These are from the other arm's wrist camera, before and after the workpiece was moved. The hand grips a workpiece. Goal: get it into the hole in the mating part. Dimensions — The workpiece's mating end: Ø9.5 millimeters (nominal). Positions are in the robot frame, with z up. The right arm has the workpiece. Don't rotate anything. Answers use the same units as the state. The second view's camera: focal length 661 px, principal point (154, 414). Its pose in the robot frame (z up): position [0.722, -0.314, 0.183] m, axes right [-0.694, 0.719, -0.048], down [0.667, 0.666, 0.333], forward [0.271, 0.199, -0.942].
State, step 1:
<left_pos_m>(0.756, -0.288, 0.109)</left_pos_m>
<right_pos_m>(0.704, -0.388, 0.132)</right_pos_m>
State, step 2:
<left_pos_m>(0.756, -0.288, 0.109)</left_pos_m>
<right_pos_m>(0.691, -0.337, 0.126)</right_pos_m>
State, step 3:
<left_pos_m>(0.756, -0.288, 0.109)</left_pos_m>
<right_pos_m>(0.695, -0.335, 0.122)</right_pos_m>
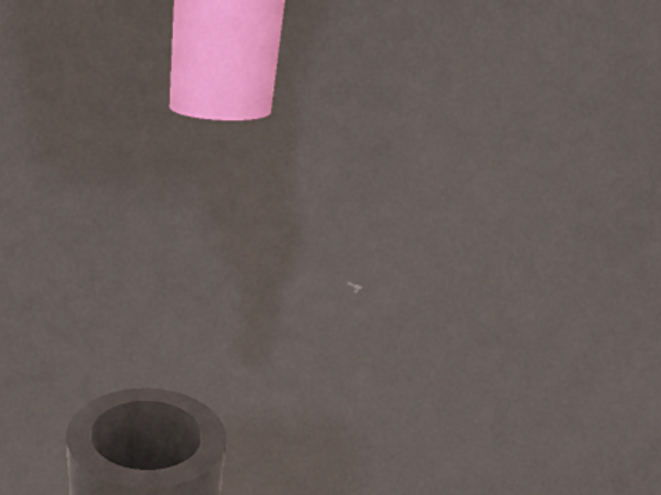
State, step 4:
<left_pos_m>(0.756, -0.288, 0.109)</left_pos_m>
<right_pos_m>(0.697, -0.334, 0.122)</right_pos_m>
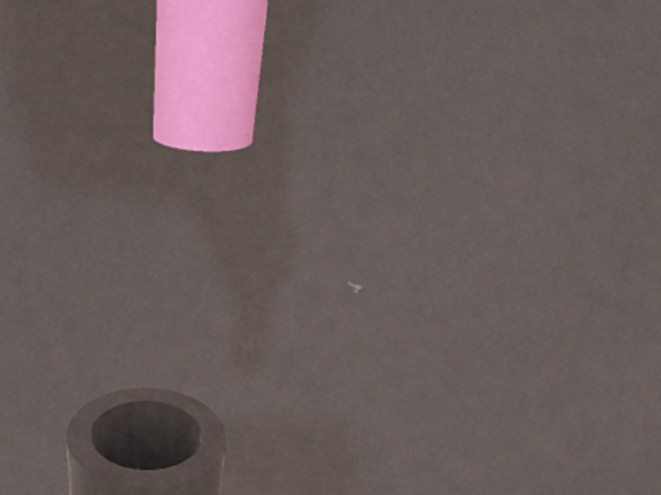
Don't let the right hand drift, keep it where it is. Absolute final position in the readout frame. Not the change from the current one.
(0.697, -0.334, 0.122)
